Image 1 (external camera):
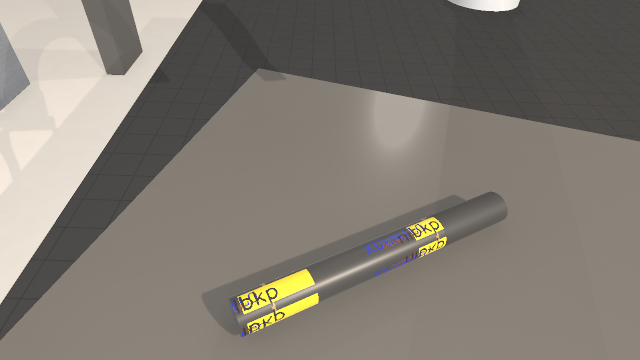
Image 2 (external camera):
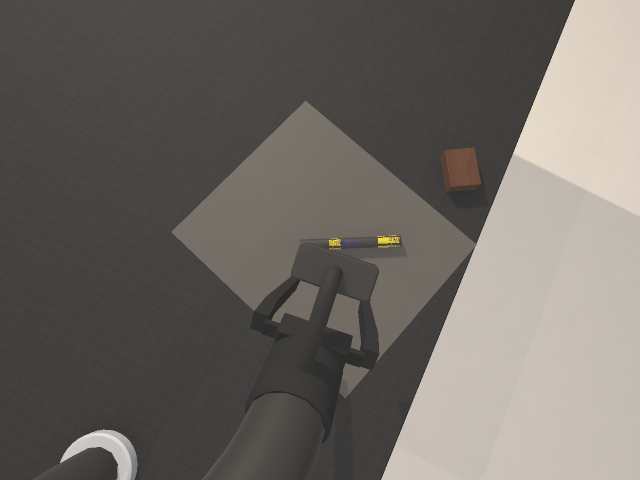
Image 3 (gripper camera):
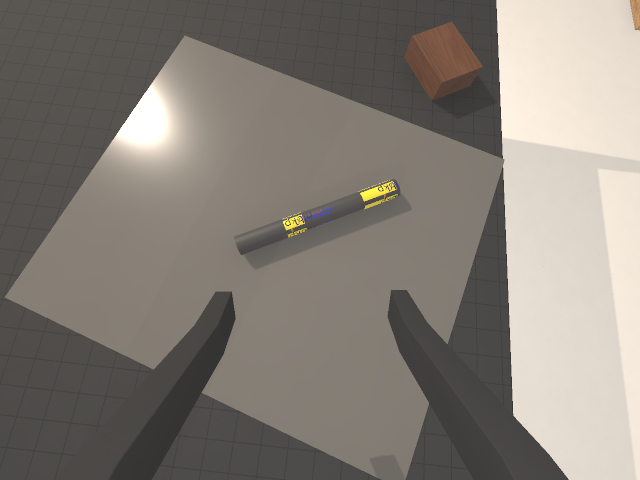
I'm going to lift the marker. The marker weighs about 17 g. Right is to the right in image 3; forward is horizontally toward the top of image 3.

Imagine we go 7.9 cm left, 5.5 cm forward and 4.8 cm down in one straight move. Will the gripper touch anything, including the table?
No
